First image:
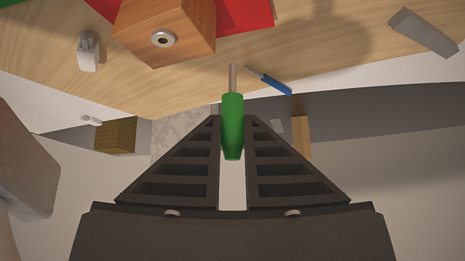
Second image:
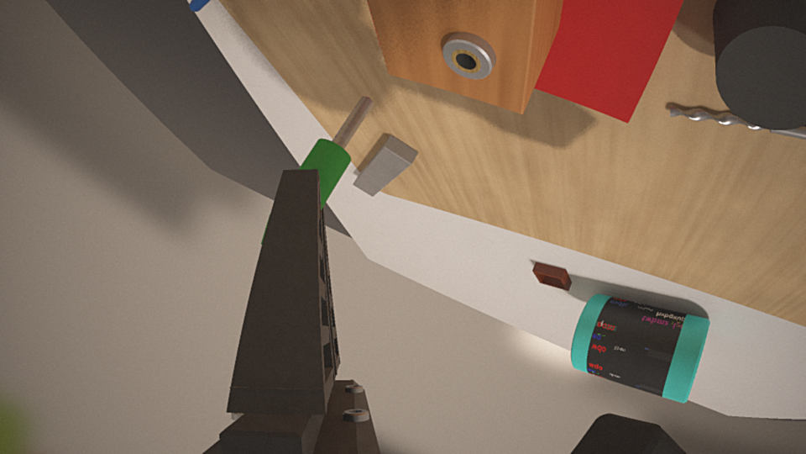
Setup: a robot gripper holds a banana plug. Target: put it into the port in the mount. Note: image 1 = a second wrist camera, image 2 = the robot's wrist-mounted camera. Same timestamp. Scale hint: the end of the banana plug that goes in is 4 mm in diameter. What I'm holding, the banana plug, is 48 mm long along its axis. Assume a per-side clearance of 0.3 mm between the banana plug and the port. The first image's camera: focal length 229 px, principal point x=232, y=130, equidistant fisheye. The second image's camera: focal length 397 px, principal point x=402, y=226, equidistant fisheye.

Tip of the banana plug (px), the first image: x=232, y=64
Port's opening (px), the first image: x=162, y=40
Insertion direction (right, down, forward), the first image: [-0.02, -0.96, 0.27]
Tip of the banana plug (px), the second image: x=368, y=99
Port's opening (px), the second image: x=466, y=61
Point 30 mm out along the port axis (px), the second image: x=397, y=180
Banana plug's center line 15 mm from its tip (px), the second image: x=340, y=141
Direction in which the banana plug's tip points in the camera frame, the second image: [0.45, -0.85, 0.28]
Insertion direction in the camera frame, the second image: [0.45, -0.85, 0.26]
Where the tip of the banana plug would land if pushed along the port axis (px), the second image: x=371, y=95
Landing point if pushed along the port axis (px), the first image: x=232, y=61
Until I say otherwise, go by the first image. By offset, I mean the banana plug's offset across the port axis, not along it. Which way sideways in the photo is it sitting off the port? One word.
right
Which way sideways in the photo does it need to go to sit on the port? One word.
left
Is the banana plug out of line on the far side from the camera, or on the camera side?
On the far side from the camera, 15 mm.
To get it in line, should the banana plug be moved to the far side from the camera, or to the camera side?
To the camera side, 15 mm.
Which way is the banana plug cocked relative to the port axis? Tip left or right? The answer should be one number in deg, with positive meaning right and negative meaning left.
+1.3
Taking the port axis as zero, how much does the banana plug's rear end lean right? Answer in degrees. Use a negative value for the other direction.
-1.3
